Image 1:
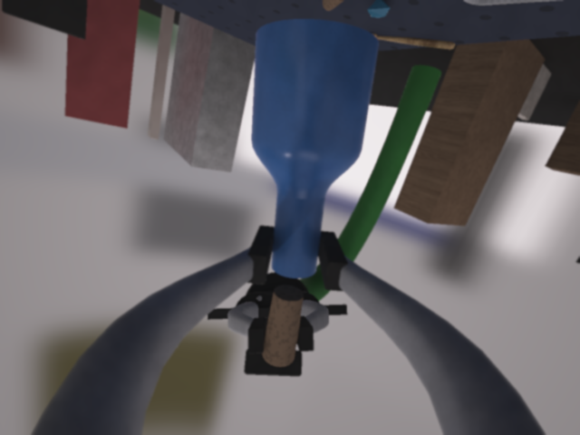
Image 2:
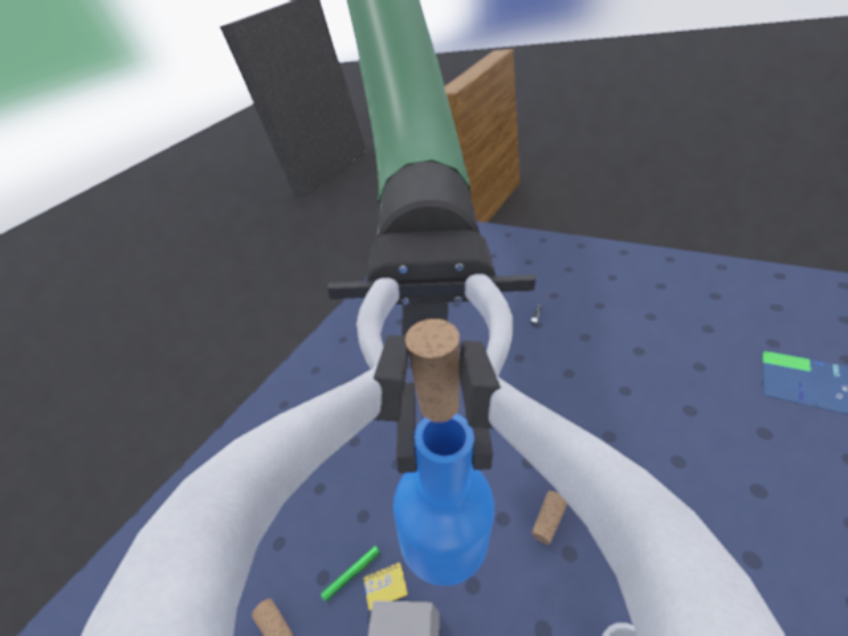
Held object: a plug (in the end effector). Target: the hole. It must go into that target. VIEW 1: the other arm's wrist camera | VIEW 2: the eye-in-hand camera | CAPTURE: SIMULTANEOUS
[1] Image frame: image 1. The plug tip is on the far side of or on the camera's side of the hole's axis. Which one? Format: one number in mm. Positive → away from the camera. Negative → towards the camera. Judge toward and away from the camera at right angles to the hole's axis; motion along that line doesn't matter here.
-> -6.6

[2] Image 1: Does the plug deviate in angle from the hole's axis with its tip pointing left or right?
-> Right

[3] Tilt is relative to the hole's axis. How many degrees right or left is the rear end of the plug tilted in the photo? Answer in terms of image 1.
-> 3° left.

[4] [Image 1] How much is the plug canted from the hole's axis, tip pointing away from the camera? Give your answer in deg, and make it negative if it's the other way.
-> 0
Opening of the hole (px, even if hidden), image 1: (293, 267)
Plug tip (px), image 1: (288, 292)
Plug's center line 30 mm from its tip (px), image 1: (280, 342)
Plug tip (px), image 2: (439, 405)
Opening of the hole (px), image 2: (444, 435)
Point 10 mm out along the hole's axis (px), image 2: (444, 421)
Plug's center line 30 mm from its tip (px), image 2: (433, 352)
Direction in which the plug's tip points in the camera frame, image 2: [0.09, 0.73, 0.67]
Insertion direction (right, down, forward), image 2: [0.03, 0.74, 0.68]
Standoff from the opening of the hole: 10.9 mm
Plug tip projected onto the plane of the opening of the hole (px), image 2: (439, 421)
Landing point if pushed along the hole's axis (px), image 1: (290, 273)
